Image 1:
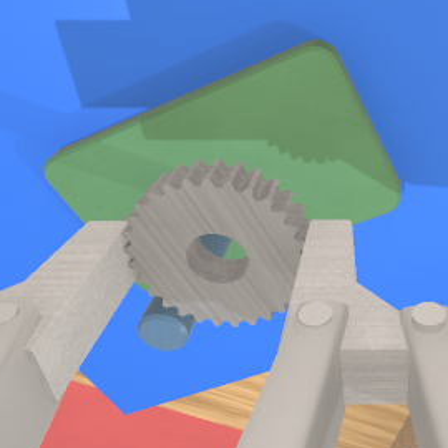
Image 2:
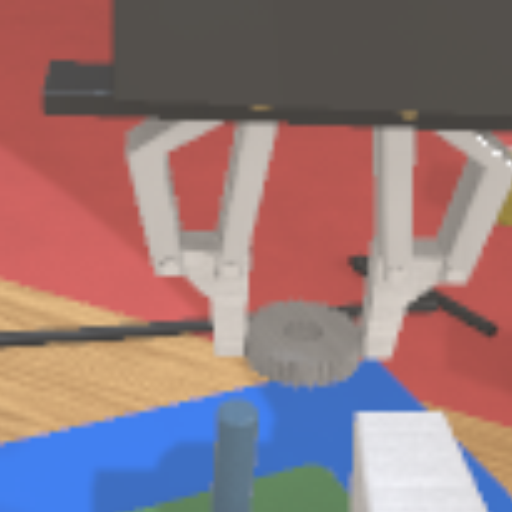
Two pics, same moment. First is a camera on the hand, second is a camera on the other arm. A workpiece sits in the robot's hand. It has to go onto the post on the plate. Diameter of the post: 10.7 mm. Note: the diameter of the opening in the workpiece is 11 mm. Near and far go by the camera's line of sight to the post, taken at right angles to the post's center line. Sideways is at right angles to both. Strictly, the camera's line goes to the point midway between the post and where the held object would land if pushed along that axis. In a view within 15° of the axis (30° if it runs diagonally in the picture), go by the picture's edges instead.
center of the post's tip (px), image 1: (161, 335)
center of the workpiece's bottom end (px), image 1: (228, 236)
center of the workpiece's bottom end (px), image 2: (301, 353)
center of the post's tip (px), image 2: (238, 409)
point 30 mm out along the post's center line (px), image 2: (245, 307)
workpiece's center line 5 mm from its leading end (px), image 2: (302, 337)
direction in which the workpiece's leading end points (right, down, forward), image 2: [-0.07, 0.82, 0.56]
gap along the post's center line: 0 mm
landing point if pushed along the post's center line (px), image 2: (301, 353)
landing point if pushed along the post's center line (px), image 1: (228, 235)

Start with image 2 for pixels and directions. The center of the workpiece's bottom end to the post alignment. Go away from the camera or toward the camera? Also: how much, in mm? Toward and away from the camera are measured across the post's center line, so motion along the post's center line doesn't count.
toward, 28 mm

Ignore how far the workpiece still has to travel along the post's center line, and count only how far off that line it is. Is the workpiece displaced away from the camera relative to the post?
Yes

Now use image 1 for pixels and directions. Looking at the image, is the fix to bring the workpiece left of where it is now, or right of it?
The fix is to bring it left.

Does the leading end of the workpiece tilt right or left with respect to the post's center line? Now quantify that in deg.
0°
